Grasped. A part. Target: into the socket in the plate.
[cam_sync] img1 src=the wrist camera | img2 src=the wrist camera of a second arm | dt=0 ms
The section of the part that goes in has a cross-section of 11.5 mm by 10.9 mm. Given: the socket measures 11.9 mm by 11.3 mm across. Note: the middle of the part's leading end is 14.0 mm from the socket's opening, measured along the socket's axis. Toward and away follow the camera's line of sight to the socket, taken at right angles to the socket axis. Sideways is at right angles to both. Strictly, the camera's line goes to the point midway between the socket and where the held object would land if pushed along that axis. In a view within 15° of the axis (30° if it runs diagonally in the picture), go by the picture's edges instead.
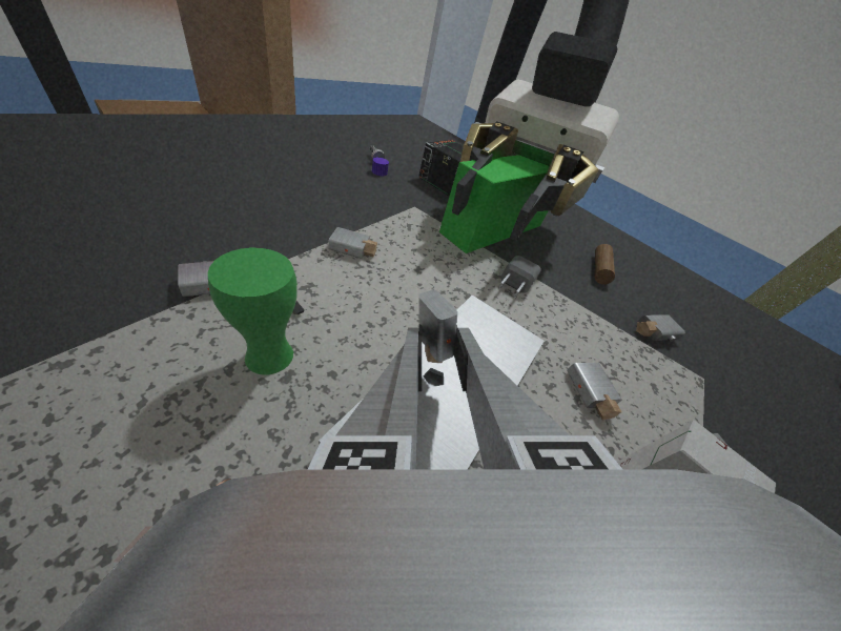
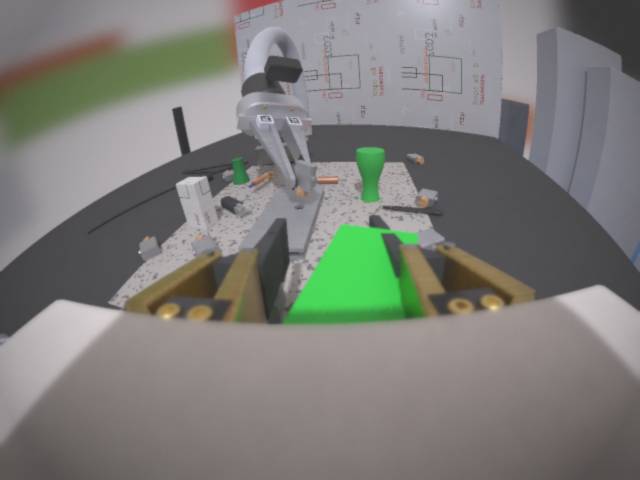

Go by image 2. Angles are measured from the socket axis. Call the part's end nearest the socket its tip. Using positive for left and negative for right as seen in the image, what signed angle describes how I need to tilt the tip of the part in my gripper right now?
-14°
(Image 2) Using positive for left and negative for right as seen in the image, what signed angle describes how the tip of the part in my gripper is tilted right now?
14°
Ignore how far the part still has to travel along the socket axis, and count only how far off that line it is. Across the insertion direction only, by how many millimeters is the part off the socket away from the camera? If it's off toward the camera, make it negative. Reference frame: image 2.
-2 mm
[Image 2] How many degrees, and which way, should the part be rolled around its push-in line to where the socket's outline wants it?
26° counterclockwise.
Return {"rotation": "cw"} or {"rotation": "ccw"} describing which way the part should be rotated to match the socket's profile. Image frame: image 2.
{"rotation": "ccw"}
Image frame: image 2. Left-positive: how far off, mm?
-4 mm
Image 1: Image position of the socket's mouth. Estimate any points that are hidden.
(434, 377)
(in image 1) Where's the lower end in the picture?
(435, 355)
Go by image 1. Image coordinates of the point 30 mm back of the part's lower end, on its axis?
(437, 307)
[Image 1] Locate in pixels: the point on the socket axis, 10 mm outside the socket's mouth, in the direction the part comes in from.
(439, 366)
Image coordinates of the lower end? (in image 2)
(301, 194)
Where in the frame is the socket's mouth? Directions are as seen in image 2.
(299, 207)
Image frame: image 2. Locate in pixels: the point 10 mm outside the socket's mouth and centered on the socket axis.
(298, 198)
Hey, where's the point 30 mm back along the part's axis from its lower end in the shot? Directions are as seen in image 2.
(306, 165)
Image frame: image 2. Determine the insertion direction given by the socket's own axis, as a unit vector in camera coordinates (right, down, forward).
[0.07, 0.84, 0.54]
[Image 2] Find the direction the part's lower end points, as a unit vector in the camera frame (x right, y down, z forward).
[-0.17, 0.83, 0.53]
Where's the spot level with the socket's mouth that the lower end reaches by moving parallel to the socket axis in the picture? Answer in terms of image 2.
(303, 207)
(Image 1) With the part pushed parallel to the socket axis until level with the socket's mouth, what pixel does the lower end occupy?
(429, 371)
